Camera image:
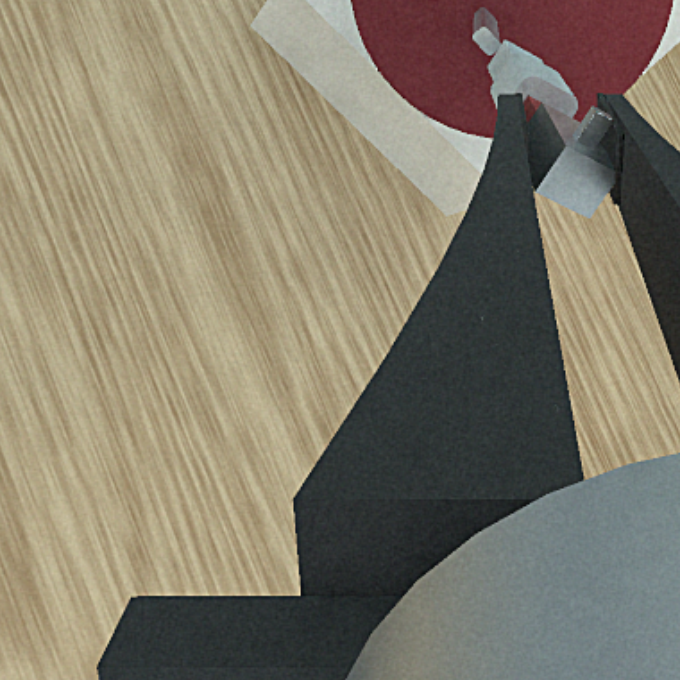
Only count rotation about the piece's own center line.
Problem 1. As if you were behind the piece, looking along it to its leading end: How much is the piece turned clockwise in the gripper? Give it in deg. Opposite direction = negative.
32
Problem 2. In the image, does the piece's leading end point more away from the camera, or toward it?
away
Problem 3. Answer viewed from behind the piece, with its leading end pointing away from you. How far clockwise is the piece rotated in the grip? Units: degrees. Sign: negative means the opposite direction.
32
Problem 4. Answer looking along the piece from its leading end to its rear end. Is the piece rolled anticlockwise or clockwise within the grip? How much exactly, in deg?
anticlockwise, 32 degrees
